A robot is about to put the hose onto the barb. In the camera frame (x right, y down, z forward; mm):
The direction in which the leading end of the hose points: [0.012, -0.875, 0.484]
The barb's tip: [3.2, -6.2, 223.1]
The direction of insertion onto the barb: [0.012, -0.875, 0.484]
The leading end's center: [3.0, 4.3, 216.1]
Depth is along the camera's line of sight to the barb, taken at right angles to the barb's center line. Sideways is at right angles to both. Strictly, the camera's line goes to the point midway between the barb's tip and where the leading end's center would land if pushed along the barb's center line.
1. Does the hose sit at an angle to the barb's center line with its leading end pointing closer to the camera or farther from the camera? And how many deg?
0°

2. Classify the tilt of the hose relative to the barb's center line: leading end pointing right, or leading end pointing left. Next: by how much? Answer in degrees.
0°

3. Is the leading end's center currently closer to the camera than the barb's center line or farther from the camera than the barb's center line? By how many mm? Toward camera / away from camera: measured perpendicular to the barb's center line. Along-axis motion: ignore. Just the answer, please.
Closer, 1 mm
